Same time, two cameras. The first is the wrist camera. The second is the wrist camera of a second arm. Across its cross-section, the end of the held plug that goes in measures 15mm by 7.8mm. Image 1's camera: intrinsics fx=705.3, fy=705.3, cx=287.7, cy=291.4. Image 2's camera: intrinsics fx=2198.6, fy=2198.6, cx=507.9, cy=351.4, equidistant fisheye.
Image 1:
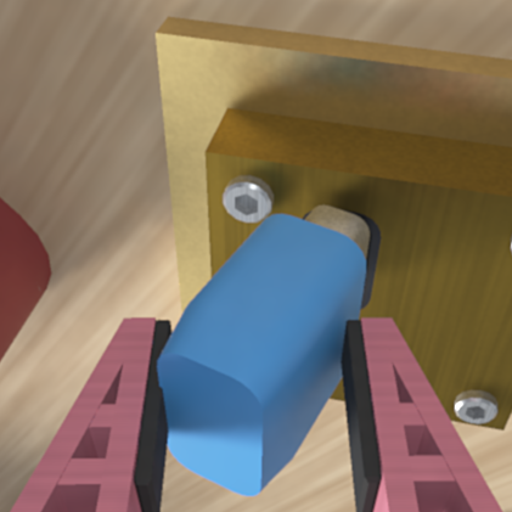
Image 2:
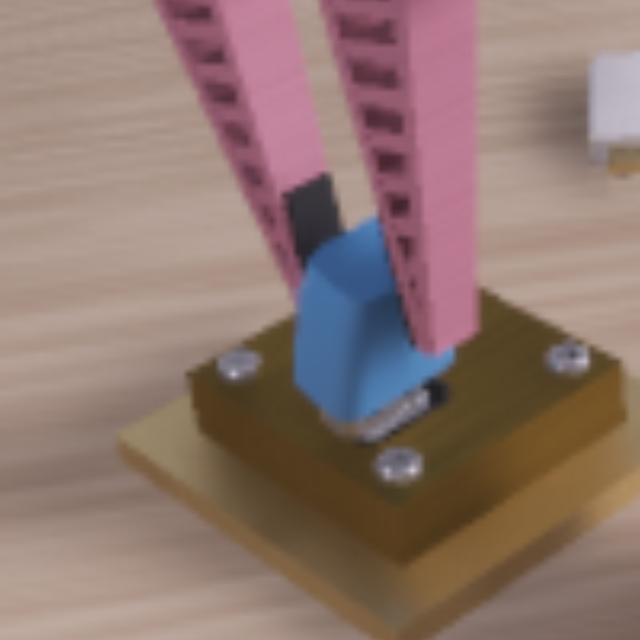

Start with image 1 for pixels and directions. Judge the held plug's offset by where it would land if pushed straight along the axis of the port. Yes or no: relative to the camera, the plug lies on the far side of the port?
No

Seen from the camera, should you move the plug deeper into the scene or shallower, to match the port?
Deeper

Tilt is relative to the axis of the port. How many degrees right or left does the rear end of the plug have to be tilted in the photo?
16° right.
